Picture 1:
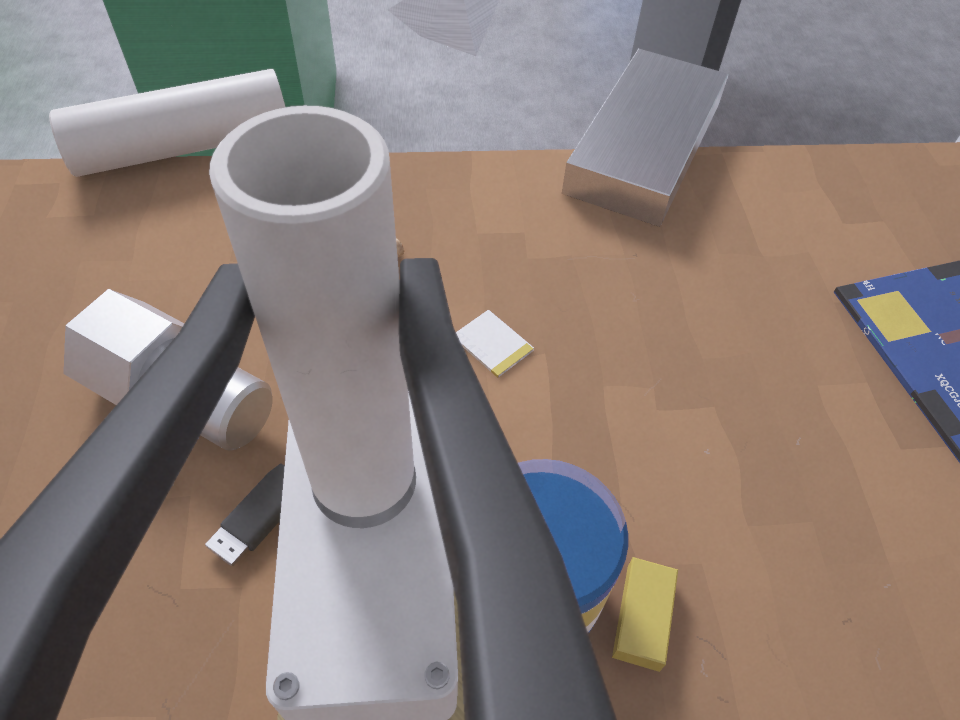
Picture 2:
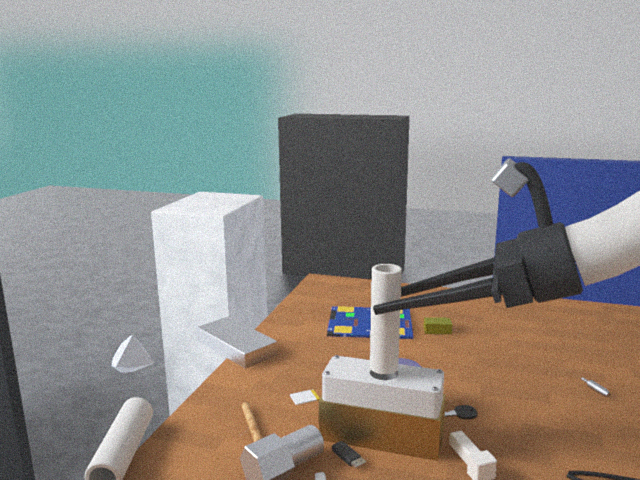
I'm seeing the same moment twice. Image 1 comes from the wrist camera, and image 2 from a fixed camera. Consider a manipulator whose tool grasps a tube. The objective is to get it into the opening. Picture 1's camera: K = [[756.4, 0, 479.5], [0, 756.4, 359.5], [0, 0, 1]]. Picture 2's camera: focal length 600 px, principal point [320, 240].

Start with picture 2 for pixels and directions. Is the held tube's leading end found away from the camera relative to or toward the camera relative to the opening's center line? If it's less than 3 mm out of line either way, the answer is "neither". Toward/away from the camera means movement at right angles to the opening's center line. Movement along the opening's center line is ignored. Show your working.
Picture 2: tip at [384, 367], opening at [383, 373]
Picture 1: tip at [361, 468], opening at [364, 479]
Let g be the gap along the axis, d the offset away from picture 2's camera, and s the offset to the right in picture 2
s ≈ 0.1 mm
In picture 2 it looks 6.3 mm out along the axis: 0.88 g + 0.48 d = 6.3
In picture 1 it looks 0.0 mm across the axis (right is positive): 1.0 d = 0.0
Solving: g = 7.2 mm, d = 0.0 mm
Answer: neither
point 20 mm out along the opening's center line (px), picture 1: [357, 446]
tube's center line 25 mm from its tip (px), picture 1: [353, 425]
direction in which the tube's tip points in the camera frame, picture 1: [-0.03, 0.59, 0.81]
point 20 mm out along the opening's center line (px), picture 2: [384, 356]
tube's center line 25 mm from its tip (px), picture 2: [384, 346]
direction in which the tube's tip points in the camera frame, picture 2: [0.01, 0.96, 0.29]
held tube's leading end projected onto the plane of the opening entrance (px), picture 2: [383, 373]
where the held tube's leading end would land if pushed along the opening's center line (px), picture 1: [364, 479]
